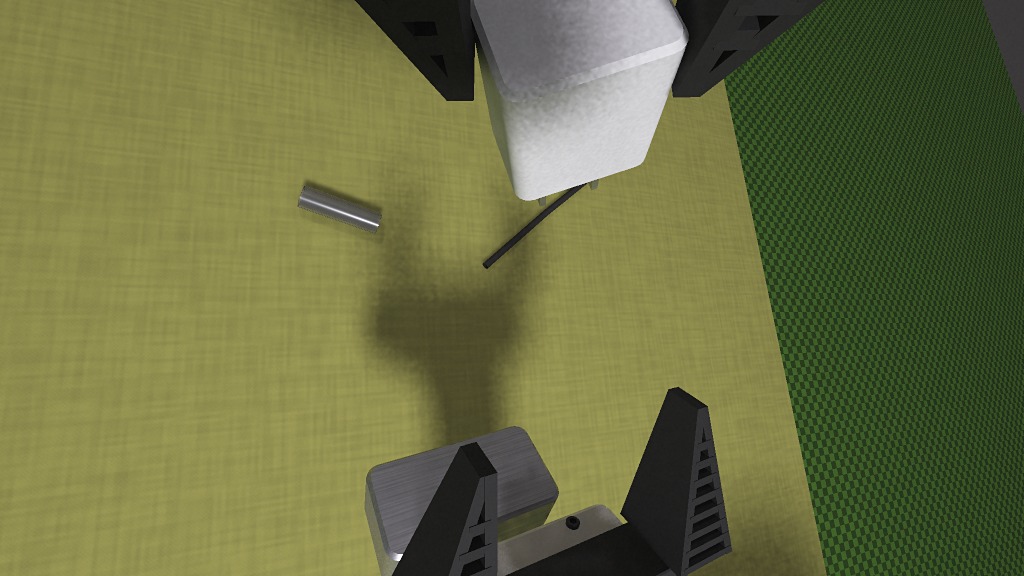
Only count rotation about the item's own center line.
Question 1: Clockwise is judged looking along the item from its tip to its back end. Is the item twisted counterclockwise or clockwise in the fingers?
clockwise

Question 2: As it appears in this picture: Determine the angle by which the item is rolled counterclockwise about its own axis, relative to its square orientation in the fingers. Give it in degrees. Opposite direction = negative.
17

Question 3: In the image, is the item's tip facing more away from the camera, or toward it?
away

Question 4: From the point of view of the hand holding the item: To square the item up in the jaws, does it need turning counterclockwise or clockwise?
clockwise

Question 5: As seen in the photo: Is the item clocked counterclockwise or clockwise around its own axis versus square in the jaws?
counterclockwise
